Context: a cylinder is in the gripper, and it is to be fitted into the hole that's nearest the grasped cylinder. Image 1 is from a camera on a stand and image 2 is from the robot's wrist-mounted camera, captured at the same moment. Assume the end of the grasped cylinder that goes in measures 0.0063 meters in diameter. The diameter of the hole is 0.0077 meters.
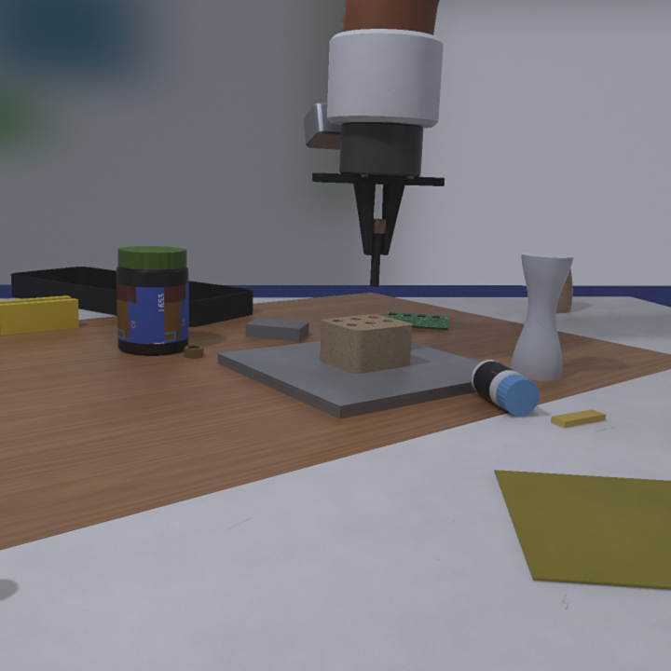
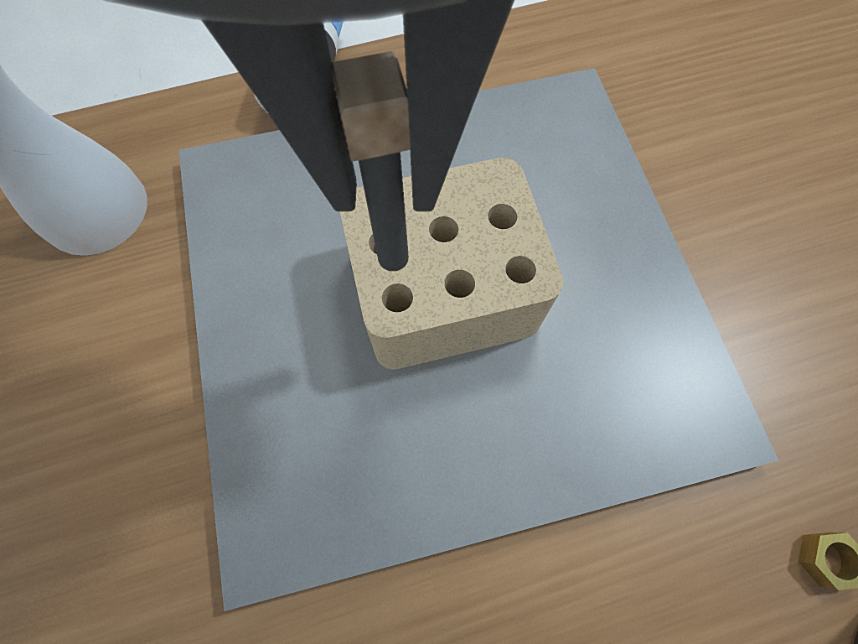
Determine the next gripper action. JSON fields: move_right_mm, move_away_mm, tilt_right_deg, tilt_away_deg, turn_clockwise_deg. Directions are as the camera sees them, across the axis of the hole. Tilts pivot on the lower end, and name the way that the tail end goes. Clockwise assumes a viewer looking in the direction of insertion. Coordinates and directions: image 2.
{"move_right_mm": -0.4, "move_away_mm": 0.4, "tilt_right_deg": 0, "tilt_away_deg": 0, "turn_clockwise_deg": 0}
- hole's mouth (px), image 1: (373, 317)
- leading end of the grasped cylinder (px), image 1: (374, 286)
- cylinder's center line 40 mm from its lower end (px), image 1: (377, 228)
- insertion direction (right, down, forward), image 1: [-0.04, 0.98, 0.21]
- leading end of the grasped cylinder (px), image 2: (393, 257)
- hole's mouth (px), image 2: (397, 297)
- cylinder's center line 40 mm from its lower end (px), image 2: (374, 118)
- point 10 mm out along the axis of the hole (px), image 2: (394, 280)
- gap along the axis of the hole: 22.0 mm
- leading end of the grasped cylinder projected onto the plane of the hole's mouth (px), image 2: (399, 299)
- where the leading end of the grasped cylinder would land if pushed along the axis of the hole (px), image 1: (372, 317)
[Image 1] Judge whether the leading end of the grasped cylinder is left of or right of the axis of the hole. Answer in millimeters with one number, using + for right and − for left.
-0.6
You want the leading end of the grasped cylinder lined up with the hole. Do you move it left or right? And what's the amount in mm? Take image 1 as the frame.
right, 0.6 mm
